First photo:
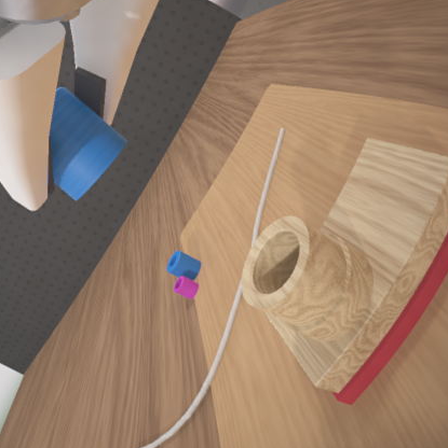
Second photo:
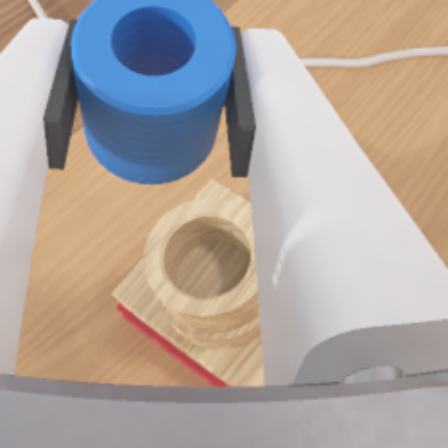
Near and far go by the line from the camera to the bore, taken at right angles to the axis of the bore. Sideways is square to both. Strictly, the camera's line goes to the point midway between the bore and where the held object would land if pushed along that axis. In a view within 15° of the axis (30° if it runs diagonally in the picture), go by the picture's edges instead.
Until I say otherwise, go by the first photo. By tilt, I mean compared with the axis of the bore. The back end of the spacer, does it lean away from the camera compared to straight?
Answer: Yes
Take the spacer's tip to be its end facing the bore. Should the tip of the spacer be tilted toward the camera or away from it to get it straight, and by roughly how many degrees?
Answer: Away from the camera, 3°
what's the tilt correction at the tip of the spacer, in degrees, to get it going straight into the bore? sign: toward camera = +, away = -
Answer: -3°
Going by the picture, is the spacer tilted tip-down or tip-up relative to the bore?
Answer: tip-down
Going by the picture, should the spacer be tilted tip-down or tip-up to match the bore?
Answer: tip-up
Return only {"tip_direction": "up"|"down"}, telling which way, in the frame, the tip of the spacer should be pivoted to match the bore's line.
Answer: {"tip_direction": "up"}
